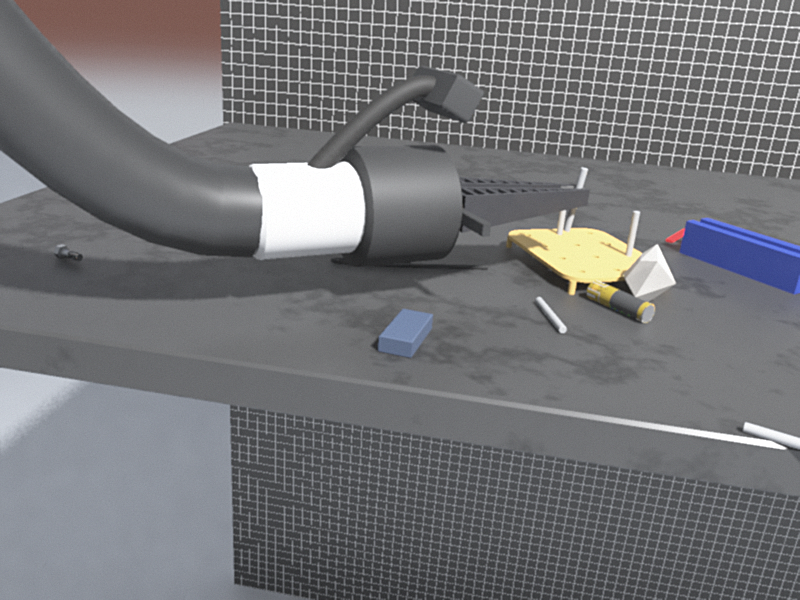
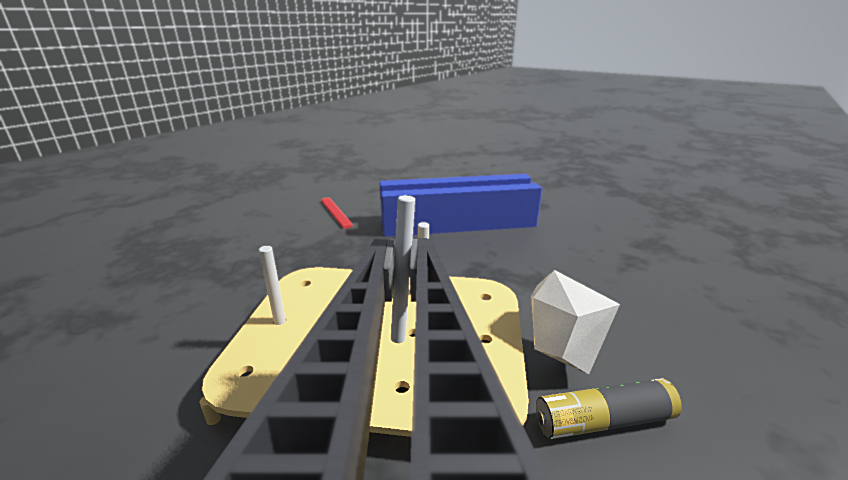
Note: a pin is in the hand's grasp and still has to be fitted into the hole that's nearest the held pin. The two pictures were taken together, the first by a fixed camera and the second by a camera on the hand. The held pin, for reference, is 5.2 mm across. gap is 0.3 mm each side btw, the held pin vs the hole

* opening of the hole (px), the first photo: (562, 258)
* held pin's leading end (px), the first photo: (566, 230)
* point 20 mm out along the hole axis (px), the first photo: (566, 234)
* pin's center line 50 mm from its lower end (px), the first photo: (584, 169)
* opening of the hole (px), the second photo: (401, 386)
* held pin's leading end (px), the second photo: (397, 339)
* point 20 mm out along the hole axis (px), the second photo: (400, 345)
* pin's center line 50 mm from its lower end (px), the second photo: (406, 200)
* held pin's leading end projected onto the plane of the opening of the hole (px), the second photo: (399, 386)
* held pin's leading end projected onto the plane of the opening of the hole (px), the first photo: (561, 257)

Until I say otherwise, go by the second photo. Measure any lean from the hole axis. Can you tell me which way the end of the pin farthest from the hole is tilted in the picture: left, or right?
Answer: Right

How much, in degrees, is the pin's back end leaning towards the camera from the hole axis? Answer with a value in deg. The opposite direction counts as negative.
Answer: -5

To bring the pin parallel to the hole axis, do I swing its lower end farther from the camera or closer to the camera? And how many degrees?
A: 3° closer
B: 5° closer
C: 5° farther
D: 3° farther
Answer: C

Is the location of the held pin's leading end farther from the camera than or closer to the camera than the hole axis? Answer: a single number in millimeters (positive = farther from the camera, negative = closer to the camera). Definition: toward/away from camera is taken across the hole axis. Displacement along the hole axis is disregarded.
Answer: 0.4
